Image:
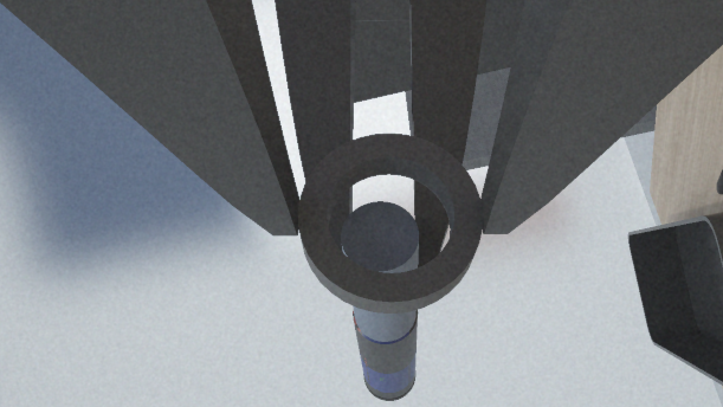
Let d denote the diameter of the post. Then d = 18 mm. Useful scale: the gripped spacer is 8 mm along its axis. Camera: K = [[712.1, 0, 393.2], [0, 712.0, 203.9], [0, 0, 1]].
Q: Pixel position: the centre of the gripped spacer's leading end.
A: [389, 228]
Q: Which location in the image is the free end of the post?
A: [379, 235]
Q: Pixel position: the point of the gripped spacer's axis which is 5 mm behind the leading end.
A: [390, 219]
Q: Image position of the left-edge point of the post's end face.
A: [340, 237]
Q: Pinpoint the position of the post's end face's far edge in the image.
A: [378, 201]
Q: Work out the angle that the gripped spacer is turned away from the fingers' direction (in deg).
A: 2
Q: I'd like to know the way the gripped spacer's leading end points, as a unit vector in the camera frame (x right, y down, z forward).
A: [-0.04, 0.43, 0.90]
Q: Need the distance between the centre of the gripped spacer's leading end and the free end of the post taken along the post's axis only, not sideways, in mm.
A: 3.5
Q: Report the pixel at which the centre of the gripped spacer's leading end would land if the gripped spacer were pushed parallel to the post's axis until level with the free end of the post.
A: [389, 235]
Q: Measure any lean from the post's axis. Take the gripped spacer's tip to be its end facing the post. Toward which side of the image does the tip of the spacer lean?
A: Left
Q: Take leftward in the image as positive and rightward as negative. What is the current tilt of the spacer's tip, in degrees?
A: 3°
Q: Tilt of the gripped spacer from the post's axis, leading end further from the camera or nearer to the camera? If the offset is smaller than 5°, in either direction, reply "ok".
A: ok
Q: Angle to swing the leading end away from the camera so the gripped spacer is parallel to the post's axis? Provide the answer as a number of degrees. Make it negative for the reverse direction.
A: -4
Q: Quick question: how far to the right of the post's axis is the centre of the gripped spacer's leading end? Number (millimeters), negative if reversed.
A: 2.3
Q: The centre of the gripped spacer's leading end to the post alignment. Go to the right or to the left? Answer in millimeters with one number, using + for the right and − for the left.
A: -2.3
